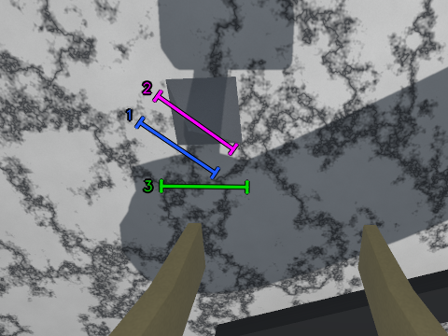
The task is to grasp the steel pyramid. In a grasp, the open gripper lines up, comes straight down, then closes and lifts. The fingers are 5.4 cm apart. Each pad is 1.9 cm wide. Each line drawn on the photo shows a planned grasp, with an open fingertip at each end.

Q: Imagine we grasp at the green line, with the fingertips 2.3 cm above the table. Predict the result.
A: The fingers miss it, and close on air.
